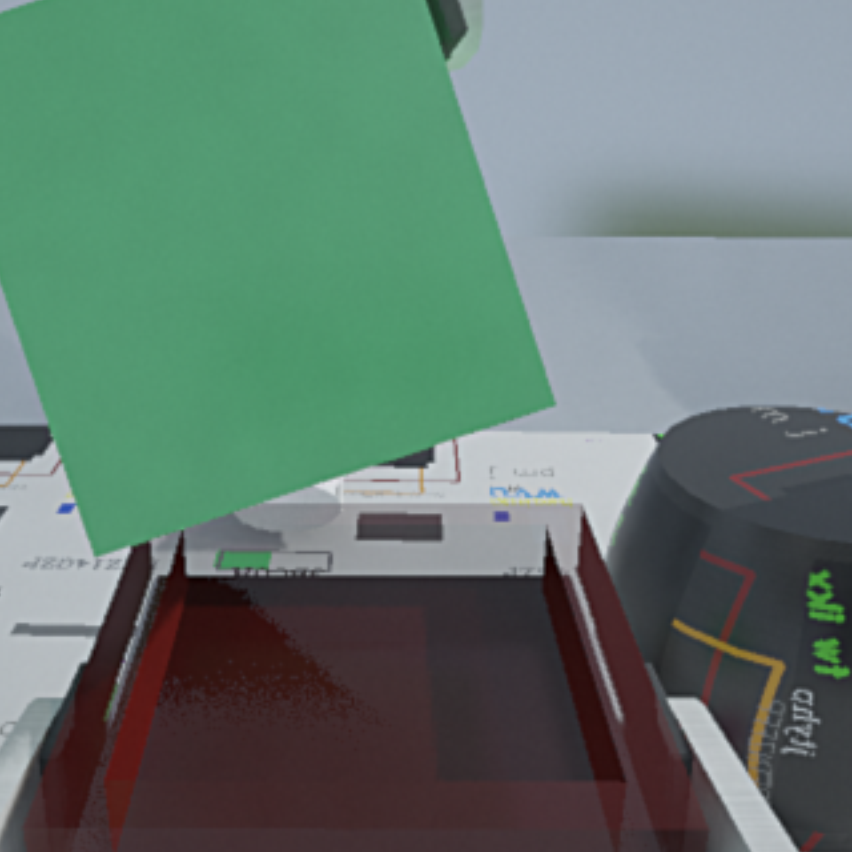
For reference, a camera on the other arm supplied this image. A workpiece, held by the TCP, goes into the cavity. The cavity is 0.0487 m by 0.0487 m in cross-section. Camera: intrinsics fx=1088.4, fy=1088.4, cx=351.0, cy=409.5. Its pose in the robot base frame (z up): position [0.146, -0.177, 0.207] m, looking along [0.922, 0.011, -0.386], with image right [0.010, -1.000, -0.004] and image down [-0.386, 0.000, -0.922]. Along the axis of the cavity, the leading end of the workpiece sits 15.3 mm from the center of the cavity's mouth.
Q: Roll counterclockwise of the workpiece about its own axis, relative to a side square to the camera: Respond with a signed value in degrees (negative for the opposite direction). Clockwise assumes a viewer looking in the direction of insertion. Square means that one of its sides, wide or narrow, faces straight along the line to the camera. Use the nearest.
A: -3
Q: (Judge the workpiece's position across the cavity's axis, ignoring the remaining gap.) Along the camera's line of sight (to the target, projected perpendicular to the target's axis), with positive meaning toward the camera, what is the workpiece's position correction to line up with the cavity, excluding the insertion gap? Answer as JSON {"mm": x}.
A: {"mm": 12.4}
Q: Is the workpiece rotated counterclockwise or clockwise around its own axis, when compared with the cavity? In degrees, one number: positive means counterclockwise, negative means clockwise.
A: +4
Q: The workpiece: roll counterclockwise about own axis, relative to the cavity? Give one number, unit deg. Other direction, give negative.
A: +4
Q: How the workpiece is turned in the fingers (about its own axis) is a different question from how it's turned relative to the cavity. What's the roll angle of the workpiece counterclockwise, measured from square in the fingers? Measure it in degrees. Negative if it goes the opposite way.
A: -10
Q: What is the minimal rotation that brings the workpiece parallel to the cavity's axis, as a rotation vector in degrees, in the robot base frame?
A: [19, -20, 0]
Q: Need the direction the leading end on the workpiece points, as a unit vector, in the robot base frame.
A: [-0.33, -0.31, -0.89]
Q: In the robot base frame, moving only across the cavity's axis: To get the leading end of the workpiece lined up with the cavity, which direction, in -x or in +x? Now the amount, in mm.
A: 12.4 mm -x
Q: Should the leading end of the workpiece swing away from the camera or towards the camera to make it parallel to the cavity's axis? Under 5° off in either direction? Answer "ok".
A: away
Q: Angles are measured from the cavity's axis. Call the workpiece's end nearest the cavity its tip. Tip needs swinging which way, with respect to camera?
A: Away from the camera.
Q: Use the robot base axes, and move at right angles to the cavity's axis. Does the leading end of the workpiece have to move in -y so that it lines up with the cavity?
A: yes
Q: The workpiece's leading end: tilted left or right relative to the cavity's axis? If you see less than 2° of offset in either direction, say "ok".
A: right
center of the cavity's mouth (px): (364, 629)
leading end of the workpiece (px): (330, 460)
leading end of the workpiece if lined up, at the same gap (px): (364, 510)
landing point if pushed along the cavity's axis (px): (331, 571)
